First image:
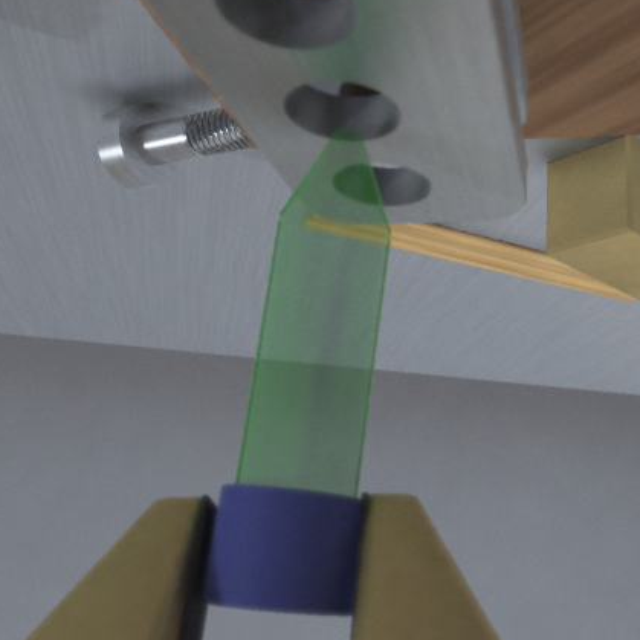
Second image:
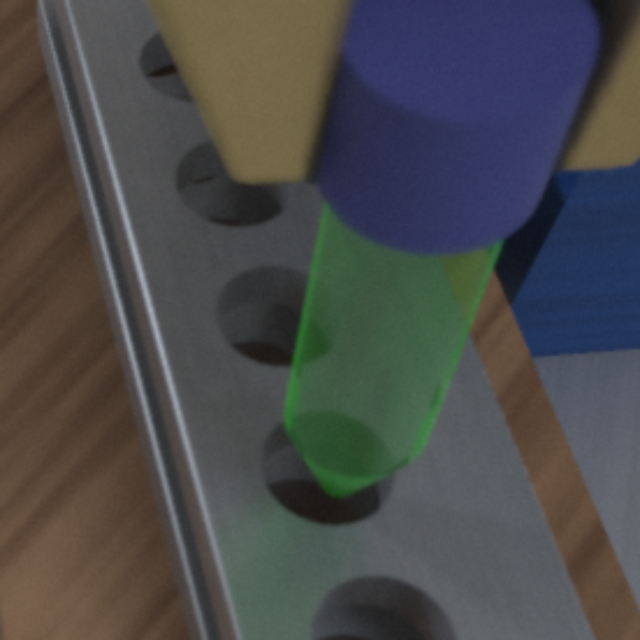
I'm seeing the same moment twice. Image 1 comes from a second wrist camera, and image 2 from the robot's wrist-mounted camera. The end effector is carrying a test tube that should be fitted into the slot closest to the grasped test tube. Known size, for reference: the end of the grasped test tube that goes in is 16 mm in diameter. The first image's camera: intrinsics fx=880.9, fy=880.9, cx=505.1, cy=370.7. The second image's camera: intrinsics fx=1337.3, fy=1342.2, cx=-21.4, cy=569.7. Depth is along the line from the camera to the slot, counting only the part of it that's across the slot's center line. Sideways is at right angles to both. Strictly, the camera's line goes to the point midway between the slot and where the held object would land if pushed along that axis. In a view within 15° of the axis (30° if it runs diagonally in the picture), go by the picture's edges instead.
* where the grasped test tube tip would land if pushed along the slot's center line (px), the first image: (349, 124)
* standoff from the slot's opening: 1.8 mm
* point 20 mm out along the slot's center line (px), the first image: (334, 242)
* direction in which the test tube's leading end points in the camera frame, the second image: [0.09, 0.46, 0.89]
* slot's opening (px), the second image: (327, 466)
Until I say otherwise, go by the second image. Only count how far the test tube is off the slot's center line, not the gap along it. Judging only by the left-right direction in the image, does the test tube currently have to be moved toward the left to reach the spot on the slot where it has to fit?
Yes
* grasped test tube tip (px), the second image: (338, 482)
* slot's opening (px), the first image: (343, 112)
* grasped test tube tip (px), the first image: (349, 135)
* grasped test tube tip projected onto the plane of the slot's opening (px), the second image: (335, 490)
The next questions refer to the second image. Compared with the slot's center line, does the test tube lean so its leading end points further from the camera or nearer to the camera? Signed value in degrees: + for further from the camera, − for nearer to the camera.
+2
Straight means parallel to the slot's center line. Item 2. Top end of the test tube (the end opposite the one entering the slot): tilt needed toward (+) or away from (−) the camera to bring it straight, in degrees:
-2°
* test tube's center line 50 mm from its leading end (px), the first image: (299, 473)
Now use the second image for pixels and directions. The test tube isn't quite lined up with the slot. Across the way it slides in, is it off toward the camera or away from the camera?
toward
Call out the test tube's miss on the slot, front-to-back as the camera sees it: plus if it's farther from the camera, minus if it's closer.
-2.8 mm
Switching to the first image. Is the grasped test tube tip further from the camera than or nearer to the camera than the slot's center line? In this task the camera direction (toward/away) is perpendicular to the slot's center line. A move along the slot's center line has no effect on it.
further
